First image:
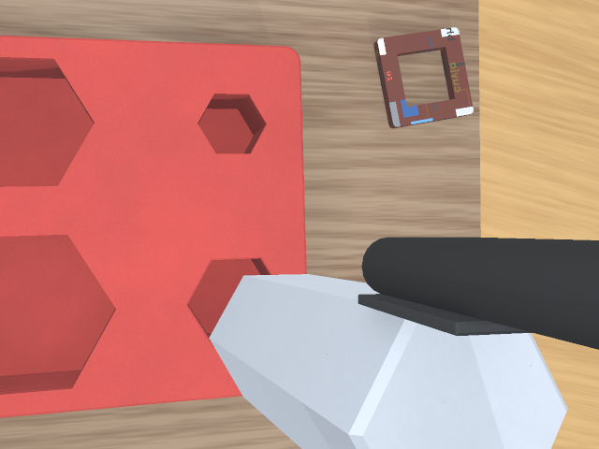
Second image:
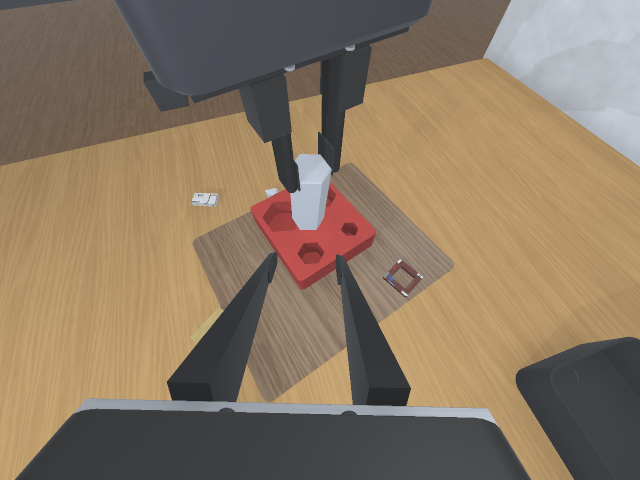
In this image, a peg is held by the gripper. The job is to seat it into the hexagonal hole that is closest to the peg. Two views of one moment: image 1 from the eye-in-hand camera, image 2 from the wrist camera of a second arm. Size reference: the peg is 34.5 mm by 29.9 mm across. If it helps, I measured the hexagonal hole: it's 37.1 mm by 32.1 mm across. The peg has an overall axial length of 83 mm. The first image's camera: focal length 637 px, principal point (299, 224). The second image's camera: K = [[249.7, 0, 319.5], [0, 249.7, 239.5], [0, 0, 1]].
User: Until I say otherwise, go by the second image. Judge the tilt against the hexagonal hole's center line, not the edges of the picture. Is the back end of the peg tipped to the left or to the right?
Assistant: right

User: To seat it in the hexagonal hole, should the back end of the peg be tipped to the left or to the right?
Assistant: left

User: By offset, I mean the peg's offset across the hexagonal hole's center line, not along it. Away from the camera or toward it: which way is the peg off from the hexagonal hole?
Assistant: away

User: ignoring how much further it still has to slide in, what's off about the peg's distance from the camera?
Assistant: it's too far

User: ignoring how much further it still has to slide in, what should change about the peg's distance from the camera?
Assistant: make it closer

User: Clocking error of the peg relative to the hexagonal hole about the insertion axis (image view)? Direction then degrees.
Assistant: CW 2 deg

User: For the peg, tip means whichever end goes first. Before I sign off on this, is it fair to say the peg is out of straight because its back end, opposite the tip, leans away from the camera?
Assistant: No

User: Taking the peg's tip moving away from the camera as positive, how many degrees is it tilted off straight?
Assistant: 6°

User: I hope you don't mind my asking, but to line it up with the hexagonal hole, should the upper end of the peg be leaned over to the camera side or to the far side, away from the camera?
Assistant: Far side
